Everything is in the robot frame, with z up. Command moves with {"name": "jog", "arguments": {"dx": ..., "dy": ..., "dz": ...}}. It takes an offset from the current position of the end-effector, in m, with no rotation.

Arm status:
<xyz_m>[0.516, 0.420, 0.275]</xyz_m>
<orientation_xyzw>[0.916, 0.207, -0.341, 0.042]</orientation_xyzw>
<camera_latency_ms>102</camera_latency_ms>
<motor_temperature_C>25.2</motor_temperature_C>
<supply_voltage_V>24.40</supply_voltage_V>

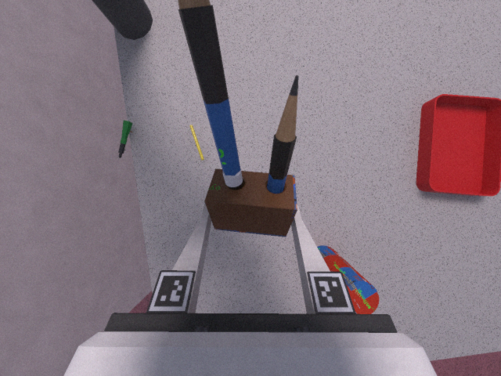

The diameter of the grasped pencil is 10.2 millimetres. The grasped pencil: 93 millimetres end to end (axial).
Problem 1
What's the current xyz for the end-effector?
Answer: [0.516, 0.420, 0.275]
